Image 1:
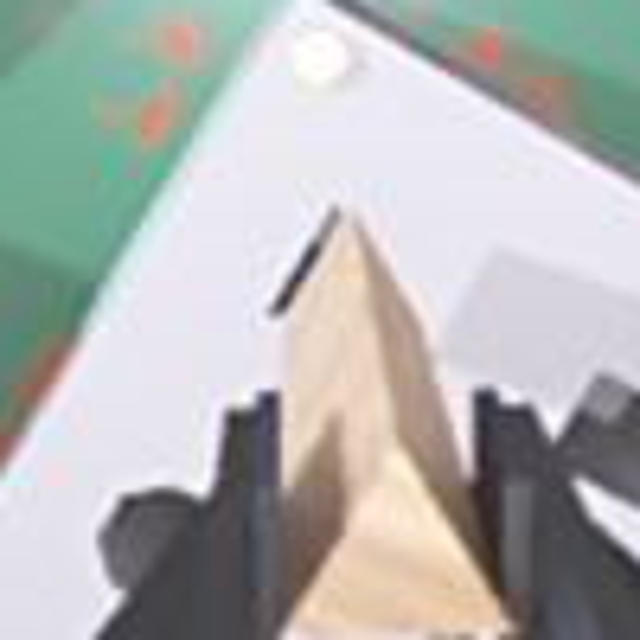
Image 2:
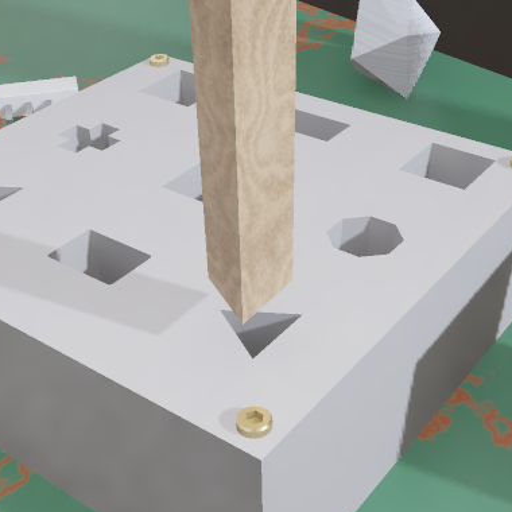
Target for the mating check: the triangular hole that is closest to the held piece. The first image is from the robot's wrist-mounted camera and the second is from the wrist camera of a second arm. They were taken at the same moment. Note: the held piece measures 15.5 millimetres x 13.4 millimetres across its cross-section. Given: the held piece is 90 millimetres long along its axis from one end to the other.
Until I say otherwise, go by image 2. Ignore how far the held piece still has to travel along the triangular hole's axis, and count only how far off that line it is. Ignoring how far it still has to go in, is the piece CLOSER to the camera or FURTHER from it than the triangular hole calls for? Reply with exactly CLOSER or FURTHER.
CLOSER
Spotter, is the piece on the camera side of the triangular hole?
Yes
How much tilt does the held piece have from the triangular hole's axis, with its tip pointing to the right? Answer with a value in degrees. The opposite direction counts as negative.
0.0
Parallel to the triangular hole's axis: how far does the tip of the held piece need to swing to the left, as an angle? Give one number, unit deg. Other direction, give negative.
0.0
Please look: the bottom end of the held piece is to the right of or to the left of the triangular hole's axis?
Left
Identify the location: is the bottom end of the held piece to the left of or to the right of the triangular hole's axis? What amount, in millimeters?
Left, 1.8 mm
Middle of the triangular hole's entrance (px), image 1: (333, 279)
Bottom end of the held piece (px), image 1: (350, 283)
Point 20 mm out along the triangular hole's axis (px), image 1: (338, 319)
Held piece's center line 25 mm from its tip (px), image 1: (359, 338)
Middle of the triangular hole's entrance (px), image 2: (258, 327)
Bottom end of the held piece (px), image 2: (247, 293)
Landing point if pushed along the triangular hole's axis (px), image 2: (249, 331)
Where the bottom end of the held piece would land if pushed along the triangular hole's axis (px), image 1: (348, 266)
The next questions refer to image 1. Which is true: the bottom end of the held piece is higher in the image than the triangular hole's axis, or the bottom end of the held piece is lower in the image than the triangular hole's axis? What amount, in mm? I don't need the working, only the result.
Higher, 1.4 mm
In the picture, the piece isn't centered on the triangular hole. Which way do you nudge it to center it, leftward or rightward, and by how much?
Leftward, 1.6 mm
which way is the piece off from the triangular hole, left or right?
right
